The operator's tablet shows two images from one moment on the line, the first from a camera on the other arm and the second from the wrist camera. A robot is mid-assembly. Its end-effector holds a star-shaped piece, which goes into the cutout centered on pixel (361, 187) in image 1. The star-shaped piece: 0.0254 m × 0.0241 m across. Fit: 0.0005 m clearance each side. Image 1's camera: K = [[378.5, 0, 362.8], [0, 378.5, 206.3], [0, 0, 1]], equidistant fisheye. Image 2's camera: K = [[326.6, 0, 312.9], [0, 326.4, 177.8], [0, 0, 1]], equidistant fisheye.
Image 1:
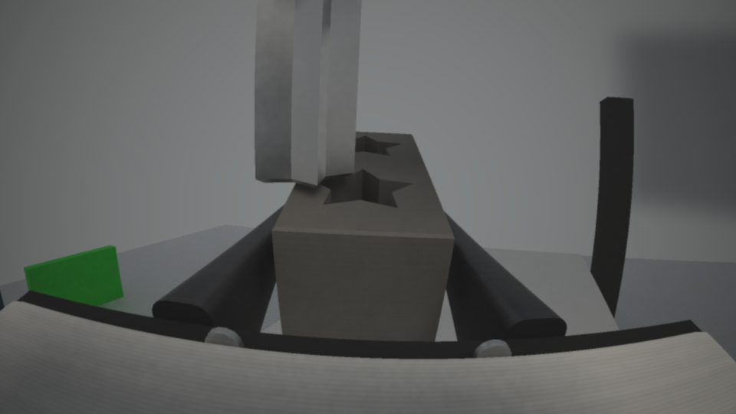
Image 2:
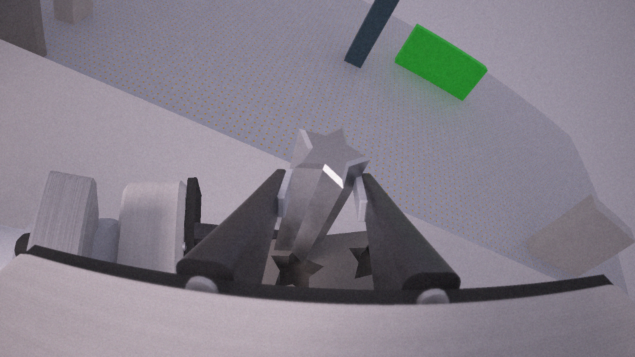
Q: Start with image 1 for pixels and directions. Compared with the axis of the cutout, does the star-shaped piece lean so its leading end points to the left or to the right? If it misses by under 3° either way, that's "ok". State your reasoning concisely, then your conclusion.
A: Leading end at (302, 176)
30 mm back along its center line: (304, 58)
If it were straight, that would be at (301, 57)
The difference has a component of 1.7 px to the right
At about 4.15 px/mm, that's 1.7 / 4.15 = 0.4 mm
Its rear end leans asin(0.4 / 30) = 1° that way, so its leading end points to the left
=> ok
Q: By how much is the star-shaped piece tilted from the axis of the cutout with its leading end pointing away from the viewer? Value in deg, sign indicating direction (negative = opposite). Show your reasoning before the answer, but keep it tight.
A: If it were straight, the star-shaped piece would be seen about 70° from end-on
It's seen about 76° from end-on
Its rear end leans 76 - 70 = 6° away from the viewer, so its leading end points toward the viewer
=> -6
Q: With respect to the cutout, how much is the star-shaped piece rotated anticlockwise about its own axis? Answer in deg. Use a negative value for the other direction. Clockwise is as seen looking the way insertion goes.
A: -11
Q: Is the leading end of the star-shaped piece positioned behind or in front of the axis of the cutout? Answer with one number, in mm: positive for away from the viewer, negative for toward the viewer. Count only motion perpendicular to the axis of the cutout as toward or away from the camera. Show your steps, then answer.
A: Image 1: leading end at (302, 176), cutout at (361, 187)
Image 2: leading end at (296, 239), cutout at (295, 269)
Let g be the gap along the axis, d the offset away from image 1's camera, and s the offset to the right in image 1
s ≈ -15.1 mm
In image 1 it looks 2.2 mm out along the axis: 0.93 g + 0.37 d + 0.03 s = 2.2
In image 2 it looks -2.1 mm across the axis (right is positive): 0.94 d + 0.35 s = -2.1
Solving: g = 1.5 mm, d = 3.4 mm
=> +3.4
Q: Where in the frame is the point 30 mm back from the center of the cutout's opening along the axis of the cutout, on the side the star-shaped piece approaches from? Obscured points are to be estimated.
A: (366, 66)
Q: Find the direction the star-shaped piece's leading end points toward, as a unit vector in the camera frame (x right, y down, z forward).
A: [-0.05, 0.95, 0.32]
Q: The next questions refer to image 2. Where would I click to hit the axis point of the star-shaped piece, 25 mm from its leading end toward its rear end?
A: (304, 218)
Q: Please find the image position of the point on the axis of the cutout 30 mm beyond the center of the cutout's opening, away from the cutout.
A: (298, 249)
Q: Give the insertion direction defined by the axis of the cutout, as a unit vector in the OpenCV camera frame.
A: [-0.09, 0.53, 0.84]
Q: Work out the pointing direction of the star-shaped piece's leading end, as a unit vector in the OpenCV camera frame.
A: [-0.19, 0.53, 0.82]
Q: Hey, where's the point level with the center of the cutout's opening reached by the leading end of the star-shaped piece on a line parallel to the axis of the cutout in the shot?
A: (295, 240)
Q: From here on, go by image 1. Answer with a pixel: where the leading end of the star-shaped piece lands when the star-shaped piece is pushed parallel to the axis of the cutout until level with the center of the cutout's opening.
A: (302, 182)
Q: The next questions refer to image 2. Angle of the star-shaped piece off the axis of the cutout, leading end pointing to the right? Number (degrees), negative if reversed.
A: -6
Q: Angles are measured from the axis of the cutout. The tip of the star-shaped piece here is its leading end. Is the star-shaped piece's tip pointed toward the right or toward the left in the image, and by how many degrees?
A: Toward the left, 6°
